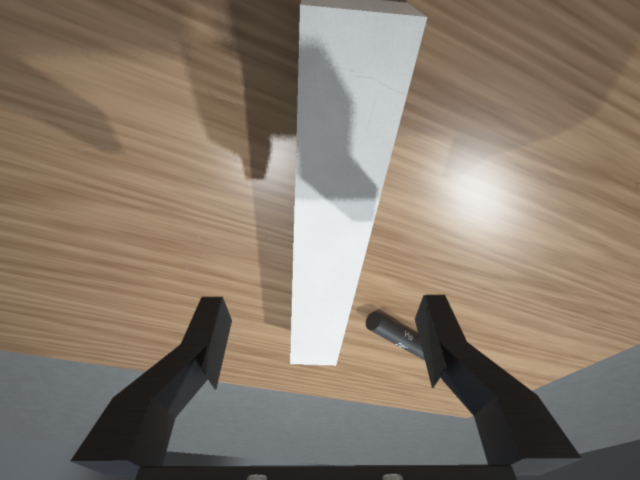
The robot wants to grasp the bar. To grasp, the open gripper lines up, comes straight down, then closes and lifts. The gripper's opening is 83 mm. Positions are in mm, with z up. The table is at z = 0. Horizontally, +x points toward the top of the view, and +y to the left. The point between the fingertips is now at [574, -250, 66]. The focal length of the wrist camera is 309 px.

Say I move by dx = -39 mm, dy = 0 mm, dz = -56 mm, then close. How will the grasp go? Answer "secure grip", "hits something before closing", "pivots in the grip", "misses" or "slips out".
secure grip

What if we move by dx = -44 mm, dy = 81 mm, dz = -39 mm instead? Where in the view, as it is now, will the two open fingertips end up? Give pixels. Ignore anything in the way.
[125, 294] and [258, 293]

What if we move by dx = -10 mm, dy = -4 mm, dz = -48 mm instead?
[257, 247] and [402, 245]

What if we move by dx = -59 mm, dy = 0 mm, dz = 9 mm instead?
[246, 383] and [398, 382]

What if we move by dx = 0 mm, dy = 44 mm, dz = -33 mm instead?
[156, 253] and [318, 252]

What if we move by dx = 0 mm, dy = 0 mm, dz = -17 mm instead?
[235, 278] and [410, 277]

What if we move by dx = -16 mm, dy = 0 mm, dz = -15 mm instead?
[240, 301] and [404, 299]

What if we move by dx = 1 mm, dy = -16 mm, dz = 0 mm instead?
[264, 308] and [455, 306]
